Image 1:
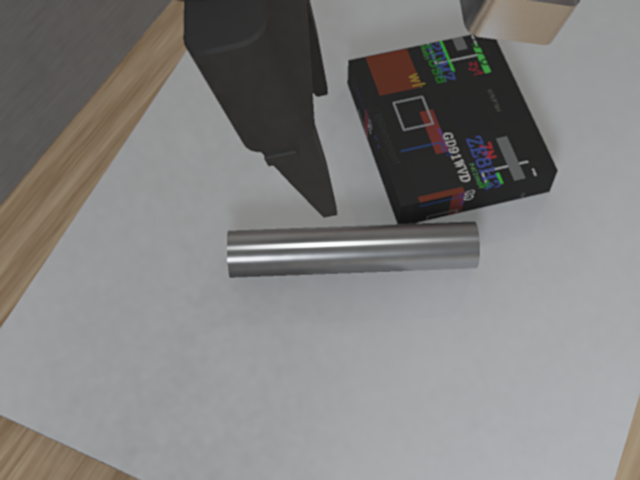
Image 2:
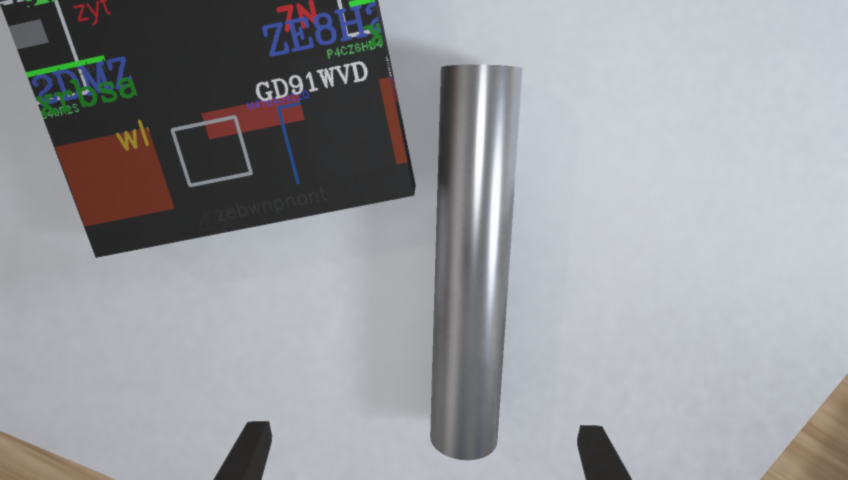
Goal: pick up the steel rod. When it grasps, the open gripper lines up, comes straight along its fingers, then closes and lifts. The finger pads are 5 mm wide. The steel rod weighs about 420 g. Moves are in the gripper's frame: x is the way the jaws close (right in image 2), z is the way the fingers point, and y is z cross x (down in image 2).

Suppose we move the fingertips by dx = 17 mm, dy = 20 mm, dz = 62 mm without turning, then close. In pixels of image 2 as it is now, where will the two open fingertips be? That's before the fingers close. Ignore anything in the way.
[381, 315] and [570, 317]

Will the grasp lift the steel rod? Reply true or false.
true
